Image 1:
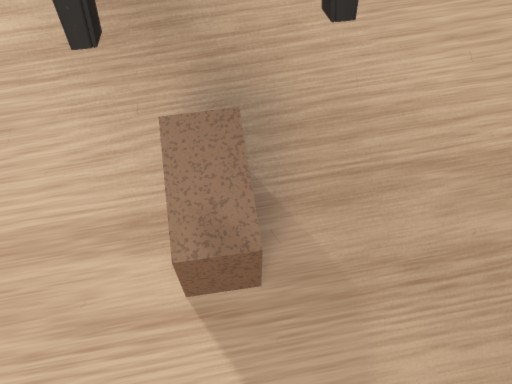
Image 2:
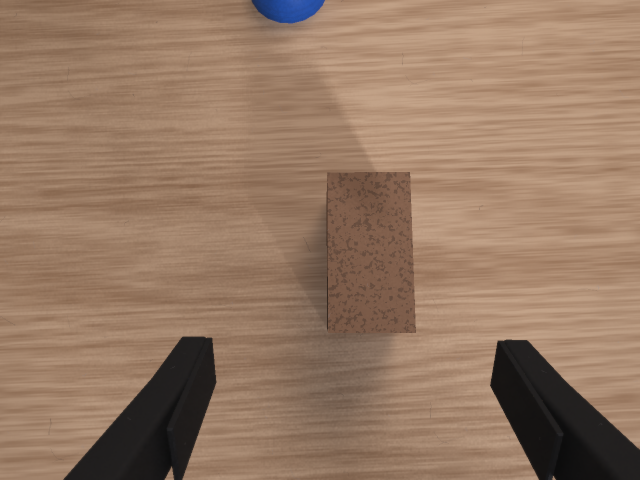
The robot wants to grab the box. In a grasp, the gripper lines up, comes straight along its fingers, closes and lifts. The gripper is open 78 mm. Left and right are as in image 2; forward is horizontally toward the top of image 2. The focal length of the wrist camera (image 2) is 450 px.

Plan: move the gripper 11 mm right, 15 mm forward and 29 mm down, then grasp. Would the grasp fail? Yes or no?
Yes

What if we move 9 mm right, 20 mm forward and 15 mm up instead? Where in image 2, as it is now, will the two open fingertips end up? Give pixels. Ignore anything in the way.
(237, 286) and (545, 289)
